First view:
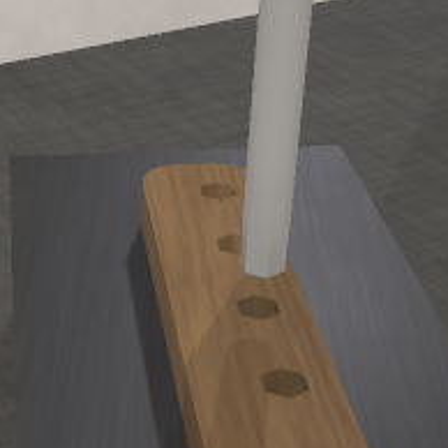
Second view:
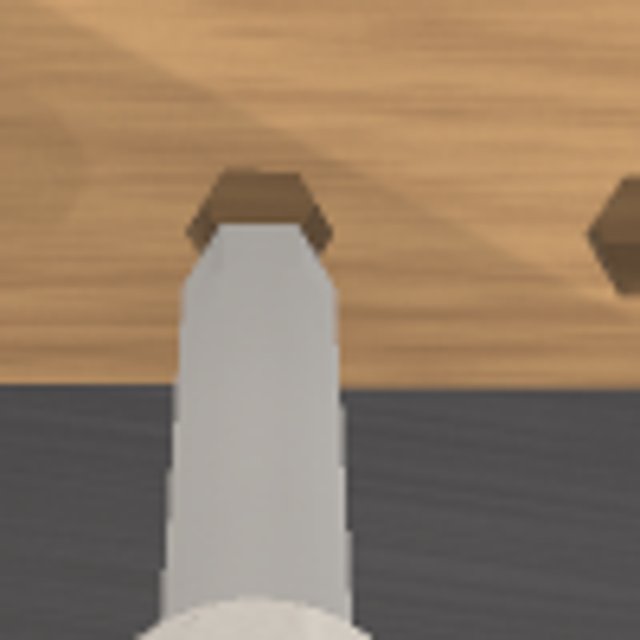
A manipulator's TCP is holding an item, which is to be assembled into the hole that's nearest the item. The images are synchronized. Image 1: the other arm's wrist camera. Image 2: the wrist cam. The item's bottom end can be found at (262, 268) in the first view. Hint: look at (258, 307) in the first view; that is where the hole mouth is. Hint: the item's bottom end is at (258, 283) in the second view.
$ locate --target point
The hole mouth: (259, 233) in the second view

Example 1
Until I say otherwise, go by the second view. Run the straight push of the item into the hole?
Yes. It's lined up and straight, so push it straight in.
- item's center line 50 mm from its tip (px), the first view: (281, 49)
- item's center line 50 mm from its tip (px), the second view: (256, 593)
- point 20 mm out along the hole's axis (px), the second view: (258, 333)
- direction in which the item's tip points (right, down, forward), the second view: [0.00, -0.34, 0.94]
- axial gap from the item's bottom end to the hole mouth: 10.2 mm
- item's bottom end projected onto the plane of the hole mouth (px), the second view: (259, 234)
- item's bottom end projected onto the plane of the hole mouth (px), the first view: (258, 307)
